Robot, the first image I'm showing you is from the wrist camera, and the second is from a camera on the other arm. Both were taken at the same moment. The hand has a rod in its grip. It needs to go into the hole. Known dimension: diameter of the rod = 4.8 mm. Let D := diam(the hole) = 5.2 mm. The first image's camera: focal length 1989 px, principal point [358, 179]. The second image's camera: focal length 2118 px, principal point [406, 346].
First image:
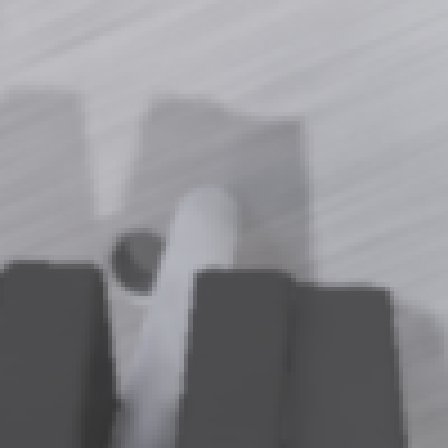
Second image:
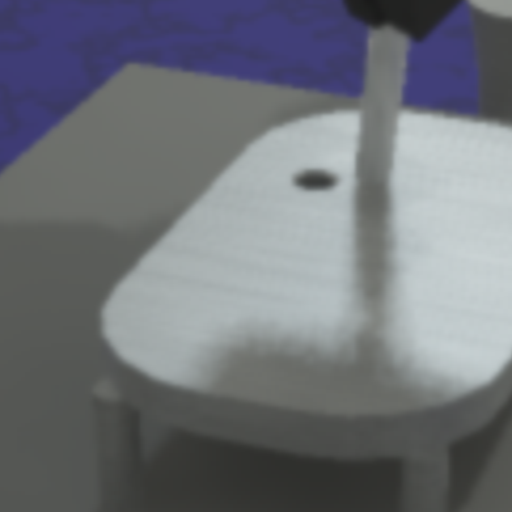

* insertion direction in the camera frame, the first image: [0.14, -0.31, 0.94]

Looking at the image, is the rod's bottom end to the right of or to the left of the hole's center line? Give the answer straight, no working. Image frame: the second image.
right
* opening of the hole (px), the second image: [315, 179]
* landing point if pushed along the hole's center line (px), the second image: [372, 182]
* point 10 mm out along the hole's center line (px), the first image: [107, 315]
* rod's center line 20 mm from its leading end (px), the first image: [183, 318]
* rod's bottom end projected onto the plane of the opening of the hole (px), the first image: [210, 211]
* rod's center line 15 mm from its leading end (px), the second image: [384, 75]
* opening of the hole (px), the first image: [142, 266]
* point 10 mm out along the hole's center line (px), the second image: [316, 107]

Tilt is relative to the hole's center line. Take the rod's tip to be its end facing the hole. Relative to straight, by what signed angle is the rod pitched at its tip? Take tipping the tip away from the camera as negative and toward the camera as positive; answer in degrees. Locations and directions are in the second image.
-6°

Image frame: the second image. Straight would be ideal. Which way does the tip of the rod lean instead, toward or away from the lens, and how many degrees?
Away from the lens, 6°

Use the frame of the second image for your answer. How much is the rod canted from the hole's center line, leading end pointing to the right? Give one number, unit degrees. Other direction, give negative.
-5

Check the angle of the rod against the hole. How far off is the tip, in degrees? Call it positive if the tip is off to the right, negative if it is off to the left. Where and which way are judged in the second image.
-5°
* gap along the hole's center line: 0 mm
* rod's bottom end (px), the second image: [372, 179]
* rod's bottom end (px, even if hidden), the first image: [209, 213]

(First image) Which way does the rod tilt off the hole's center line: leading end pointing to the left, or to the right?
left

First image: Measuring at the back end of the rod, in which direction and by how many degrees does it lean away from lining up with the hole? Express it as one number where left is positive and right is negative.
-7°
